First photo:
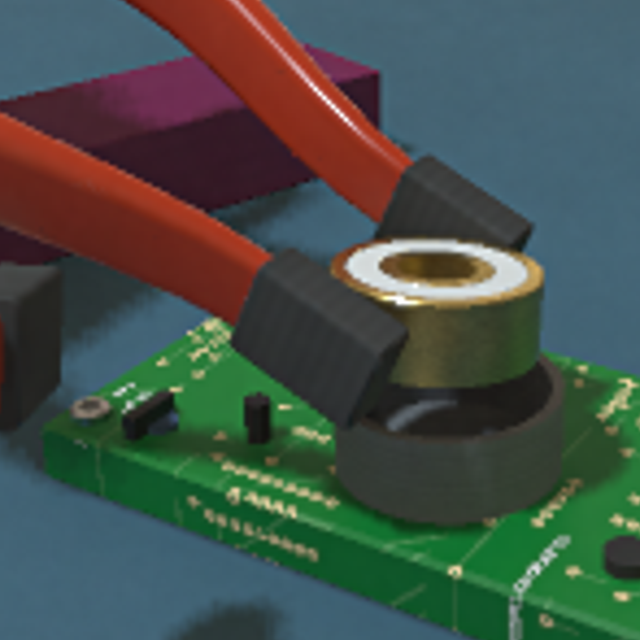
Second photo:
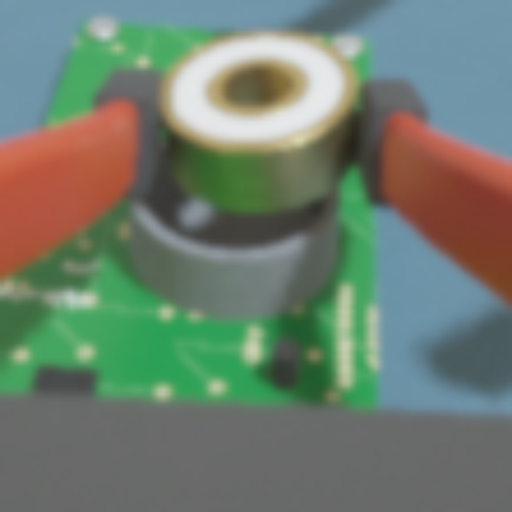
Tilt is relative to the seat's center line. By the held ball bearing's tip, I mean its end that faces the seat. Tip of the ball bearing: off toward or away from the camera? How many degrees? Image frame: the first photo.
Toward, 7°
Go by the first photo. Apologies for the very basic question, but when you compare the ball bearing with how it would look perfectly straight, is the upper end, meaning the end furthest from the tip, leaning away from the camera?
Yes
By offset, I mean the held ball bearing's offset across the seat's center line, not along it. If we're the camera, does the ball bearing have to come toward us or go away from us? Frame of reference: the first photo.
away from us
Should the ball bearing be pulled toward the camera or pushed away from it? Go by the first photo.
pushed
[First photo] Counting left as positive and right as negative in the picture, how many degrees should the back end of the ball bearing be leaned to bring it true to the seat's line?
3°
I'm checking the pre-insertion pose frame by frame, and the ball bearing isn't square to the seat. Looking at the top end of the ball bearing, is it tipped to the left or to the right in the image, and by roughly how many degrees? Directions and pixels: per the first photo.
To the right, about 3°
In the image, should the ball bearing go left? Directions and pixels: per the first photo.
No
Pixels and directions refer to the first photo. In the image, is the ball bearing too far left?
Yes
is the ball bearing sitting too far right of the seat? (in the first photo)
no
